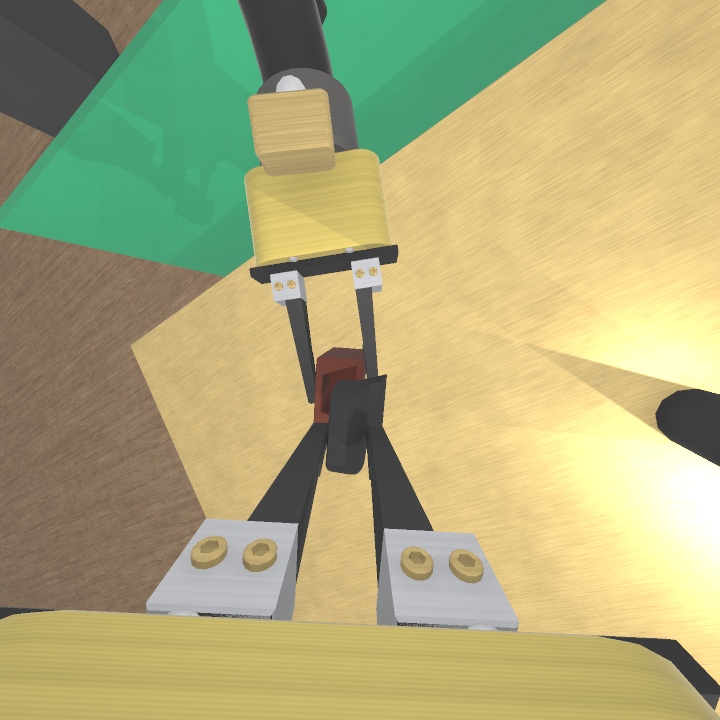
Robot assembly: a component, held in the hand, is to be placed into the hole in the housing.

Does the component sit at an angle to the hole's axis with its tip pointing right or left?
Right

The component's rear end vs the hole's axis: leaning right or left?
Left

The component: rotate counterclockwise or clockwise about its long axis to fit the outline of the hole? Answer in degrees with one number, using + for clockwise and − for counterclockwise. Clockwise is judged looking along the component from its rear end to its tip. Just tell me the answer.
0

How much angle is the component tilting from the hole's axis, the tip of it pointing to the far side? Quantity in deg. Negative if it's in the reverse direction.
1

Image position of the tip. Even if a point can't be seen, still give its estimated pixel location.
(368, 401)

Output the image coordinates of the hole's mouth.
(338, 394)

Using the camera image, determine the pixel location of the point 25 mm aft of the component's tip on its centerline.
(360, 411)

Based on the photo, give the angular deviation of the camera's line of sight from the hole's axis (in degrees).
16

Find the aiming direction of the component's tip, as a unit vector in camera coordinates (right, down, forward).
[0.19, -0.07, 0.98]

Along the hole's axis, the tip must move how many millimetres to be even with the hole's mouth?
1.9 mm

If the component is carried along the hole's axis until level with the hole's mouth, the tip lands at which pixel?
(368, 400)

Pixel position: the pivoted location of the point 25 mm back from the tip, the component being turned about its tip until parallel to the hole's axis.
(366, 415)
